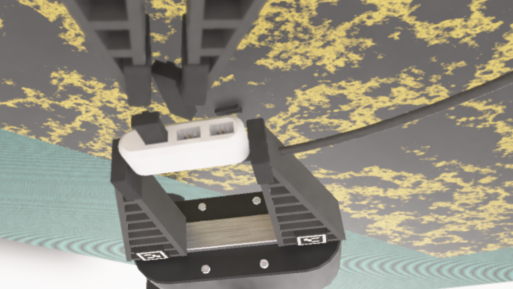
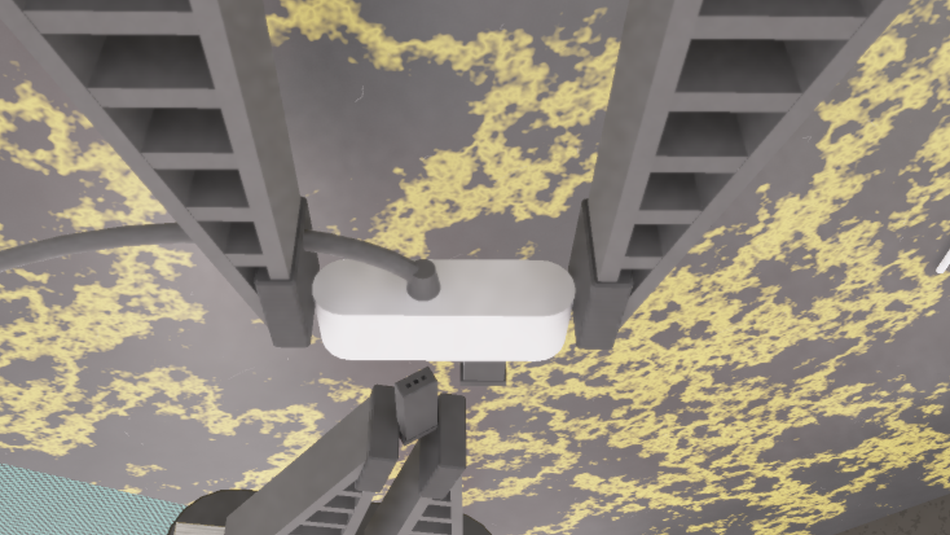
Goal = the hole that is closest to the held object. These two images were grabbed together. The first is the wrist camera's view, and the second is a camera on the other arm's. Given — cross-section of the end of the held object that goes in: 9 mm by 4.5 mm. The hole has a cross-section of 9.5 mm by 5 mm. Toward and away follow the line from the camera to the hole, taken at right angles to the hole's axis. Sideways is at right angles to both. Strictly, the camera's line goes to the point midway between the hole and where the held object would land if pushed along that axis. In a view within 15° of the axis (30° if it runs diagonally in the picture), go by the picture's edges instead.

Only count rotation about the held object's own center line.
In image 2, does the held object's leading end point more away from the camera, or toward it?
Toward

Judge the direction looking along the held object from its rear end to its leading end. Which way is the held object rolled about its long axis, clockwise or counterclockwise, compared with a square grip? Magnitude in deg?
Clockwise, 31°

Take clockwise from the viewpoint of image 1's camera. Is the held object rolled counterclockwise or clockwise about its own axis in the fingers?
Clockwise

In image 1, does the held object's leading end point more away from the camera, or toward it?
Away

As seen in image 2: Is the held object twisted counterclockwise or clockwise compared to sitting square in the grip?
Counterclockwise
